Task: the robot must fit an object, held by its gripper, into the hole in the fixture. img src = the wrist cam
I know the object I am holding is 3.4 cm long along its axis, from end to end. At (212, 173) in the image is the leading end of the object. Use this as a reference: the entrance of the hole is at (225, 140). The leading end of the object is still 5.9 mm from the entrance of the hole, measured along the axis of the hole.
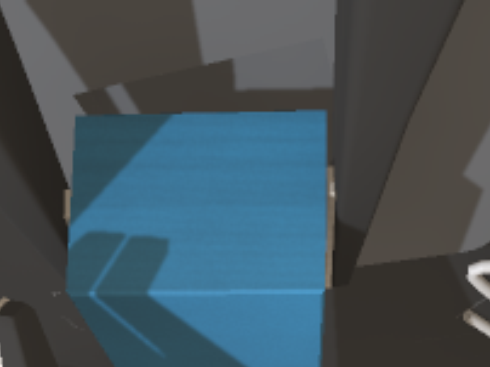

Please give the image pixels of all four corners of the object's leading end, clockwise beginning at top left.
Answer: (79, 115), (323, 110), (320, 221), (124, 224)
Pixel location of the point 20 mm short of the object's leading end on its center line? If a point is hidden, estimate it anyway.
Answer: (209, 268)
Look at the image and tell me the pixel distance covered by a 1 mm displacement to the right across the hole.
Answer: 5.1
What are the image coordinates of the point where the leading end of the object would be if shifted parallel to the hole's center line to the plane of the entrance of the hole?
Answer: (213, 146)
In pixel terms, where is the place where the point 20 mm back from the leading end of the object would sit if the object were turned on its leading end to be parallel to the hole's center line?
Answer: (208, 267)
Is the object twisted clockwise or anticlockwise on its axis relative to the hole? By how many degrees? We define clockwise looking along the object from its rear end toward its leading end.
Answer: 14° clockwise
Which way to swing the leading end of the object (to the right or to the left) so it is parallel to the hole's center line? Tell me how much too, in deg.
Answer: 1° right
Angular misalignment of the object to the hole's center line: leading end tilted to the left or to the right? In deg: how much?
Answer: 1° left
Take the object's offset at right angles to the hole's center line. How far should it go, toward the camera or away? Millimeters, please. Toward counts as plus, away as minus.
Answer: +2.0 mm
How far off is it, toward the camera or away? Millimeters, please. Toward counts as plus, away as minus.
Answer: -2.0 mm
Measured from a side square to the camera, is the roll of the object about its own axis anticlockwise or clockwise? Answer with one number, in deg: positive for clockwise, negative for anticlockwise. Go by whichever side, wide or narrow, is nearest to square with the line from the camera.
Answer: -9
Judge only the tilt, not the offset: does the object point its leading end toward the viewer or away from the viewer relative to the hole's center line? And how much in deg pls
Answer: 1° toward
